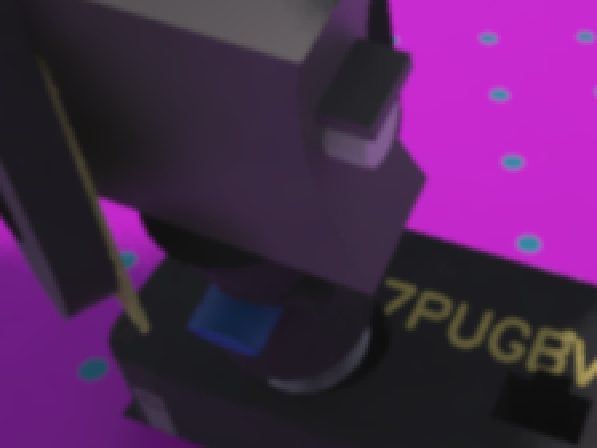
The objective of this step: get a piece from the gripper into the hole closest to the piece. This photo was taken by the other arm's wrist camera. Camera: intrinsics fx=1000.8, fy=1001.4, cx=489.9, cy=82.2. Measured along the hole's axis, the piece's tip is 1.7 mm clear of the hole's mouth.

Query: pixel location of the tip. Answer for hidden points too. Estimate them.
(310, 335)

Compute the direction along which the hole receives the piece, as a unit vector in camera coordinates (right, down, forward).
[0.01, 0.74, 0.67]

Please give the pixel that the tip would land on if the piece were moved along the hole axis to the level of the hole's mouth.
(312, 342)

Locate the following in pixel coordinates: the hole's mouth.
(329, 336)

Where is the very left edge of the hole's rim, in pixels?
(268, 353)

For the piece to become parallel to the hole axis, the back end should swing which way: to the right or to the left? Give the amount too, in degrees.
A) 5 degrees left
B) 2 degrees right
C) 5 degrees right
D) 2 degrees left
C

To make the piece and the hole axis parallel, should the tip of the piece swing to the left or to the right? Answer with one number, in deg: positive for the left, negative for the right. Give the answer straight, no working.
5

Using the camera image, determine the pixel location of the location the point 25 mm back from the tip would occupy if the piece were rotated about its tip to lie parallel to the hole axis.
(282, 218)

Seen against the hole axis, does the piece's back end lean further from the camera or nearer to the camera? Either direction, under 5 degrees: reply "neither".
nearer

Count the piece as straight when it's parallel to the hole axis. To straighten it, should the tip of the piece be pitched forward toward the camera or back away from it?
The tip should be pitched forward toward the camera.

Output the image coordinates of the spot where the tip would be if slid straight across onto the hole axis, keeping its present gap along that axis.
(328, 329)

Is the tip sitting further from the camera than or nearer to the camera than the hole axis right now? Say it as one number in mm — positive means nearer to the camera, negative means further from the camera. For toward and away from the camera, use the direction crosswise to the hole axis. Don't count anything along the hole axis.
0.1

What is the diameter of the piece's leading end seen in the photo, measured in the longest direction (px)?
118

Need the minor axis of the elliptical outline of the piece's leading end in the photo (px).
104

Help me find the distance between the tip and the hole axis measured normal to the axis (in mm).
2.5
